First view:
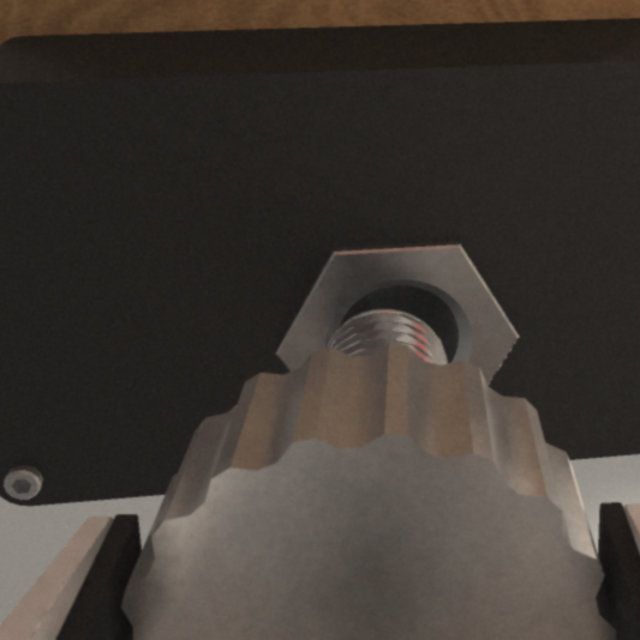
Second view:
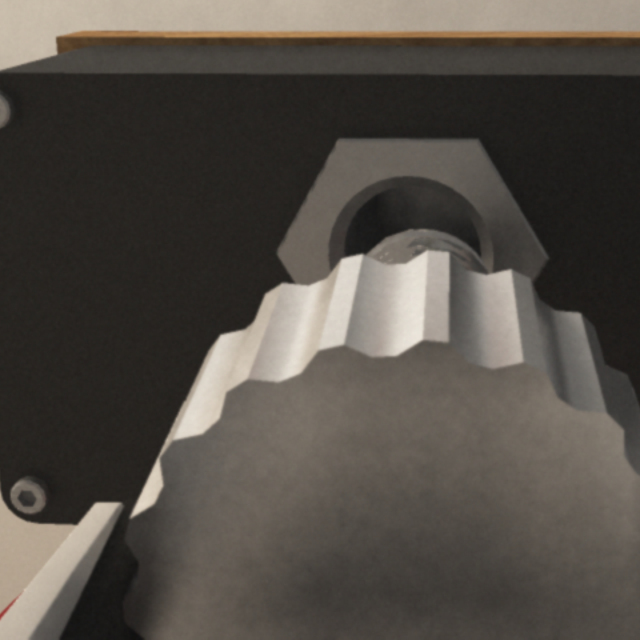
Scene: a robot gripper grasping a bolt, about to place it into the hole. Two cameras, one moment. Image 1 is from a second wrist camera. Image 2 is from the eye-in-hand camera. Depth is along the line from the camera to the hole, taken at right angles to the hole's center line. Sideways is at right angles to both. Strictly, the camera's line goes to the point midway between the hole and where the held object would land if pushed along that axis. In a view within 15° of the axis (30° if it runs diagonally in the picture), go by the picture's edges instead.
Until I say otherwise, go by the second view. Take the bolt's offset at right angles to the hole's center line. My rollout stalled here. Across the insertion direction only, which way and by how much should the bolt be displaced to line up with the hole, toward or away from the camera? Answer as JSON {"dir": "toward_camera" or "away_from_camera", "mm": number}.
{"dir": "toward_camera", "mm": 1}
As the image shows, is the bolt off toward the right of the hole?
Yes
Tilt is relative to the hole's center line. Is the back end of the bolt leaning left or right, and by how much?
Right, 7.3°
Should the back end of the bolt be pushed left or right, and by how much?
Left, 7.3°
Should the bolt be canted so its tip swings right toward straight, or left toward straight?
Right
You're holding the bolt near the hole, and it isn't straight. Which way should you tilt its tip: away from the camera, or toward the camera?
away
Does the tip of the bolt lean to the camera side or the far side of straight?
It leans to the camera side, by 1.7°.
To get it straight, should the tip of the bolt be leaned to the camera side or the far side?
Lean it 1.7° to the far side.
